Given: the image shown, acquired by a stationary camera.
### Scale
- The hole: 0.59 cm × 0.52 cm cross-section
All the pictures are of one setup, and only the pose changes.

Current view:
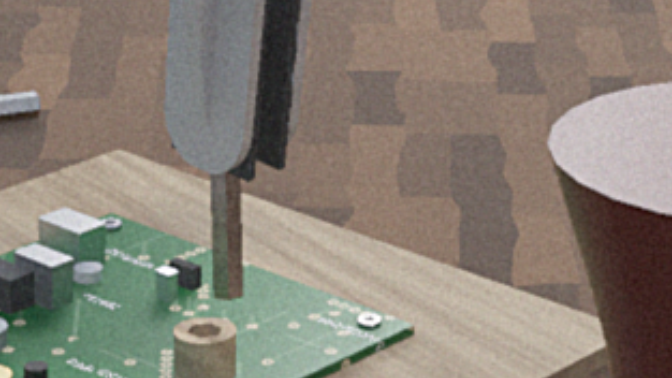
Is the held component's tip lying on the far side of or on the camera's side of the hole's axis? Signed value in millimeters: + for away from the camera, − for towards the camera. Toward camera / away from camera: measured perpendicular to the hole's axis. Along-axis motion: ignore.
3.9
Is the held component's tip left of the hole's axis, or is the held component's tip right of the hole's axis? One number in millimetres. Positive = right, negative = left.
3.8
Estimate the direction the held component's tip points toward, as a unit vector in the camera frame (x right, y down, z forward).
[-0.01, 0.98, 0.21]

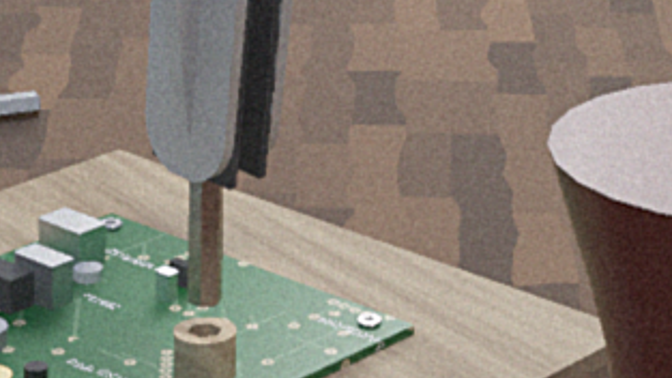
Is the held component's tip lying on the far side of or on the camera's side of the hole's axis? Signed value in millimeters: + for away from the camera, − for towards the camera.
0.0
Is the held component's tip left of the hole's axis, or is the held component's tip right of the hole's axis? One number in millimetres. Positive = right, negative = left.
0.0
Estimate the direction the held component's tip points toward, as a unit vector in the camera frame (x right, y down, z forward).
[-0.05, 0.97, 0.25]

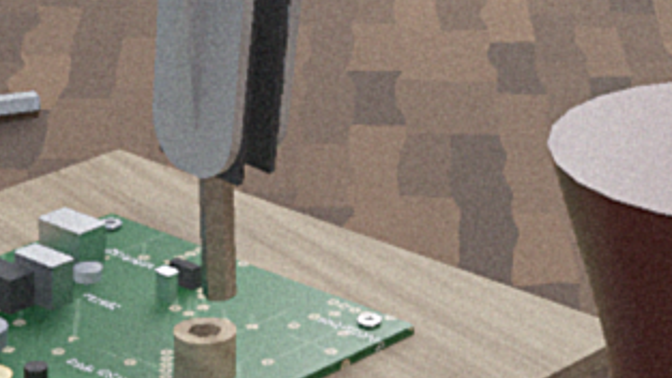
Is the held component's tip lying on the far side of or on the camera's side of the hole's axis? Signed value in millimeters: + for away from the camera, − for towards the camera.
1.9
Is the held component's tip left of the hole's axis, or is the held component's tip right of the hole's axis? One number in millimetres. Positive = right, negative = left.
2.3
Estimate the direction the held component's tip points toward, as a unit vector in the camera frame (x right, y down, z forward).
[-0.02, 0.96, 0.26]

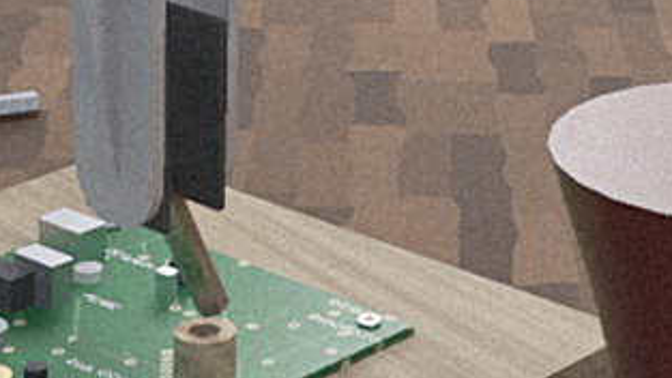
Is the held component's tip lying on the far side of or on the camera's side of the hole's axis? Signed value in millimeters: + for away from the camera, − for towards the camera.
3.6
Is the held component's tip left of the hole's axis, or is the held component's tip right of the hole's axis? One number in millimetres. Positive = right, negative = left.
1.4
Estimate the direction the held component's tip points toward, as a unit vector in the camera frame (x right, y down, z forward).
[0.22, 0.81, 0.55]

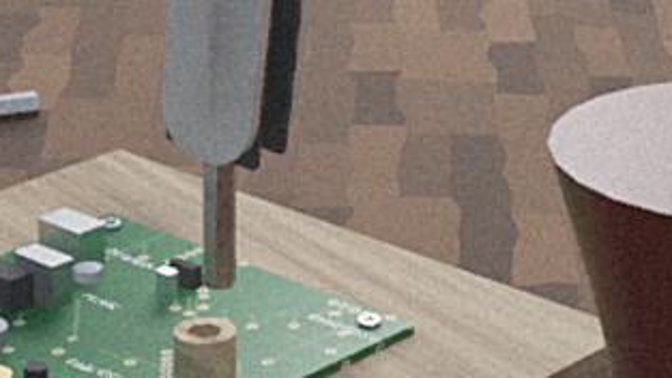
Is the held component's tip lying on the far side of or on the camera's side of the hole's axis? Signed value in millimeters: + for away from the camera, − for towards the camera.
5.8
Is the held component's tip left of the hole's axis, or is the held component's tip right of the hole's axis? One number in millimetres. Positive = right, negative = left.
2.2
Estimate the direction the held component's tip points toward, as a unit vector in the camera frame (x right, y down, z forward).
[-0.04, 0.98, 0.19]

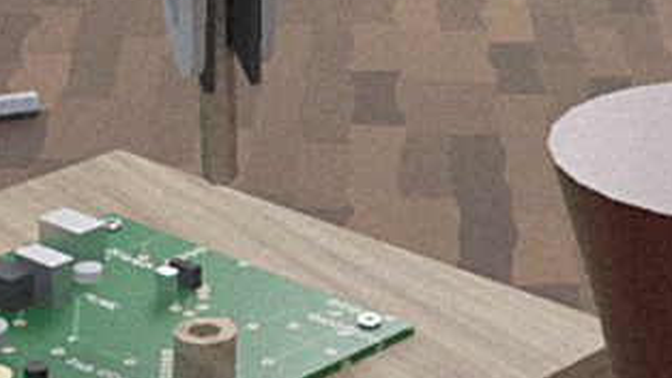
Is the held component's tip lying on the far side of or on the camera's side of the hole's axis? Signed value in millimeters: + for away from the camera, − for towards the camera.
-2.5
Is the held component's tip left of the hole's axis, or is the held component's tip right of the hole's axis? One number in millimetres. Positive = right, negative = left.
2.2
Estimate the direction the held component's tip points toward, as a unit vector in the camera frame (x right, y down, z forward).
[-0.06, 0.87, 0.49]

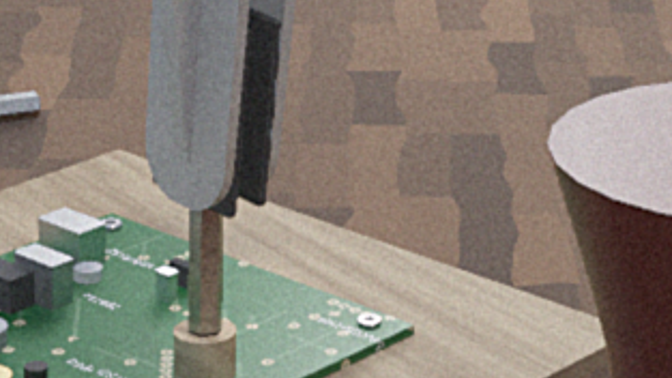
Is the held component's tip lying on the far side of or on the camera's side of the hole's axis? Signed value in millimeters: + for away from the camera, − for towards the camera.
0.0
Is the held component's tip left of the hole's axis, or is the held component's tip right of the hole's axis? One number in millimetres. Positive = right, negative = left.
0.1
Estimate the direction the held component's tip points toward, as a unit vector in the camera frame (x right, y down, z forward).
[-0.05, 0.97, 0.25]

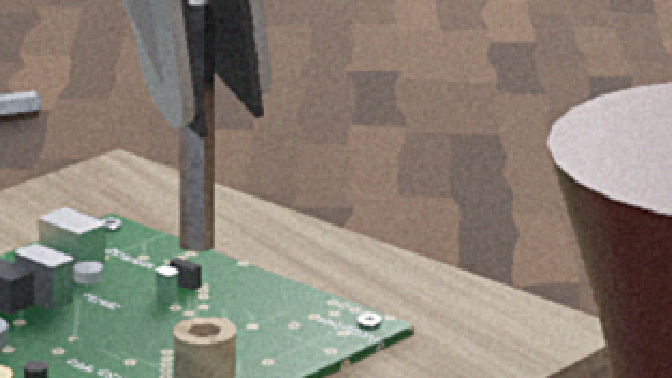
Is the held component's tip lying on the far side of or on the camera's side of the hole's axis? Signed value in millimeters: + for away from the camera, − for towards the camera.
4.4
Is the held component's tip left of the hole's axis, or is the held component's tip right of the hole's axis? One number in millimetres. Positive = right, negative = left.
-1.3
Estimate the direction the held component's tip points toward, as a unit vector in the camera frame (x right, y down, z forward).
[-0.01, 1.00, 0.10]
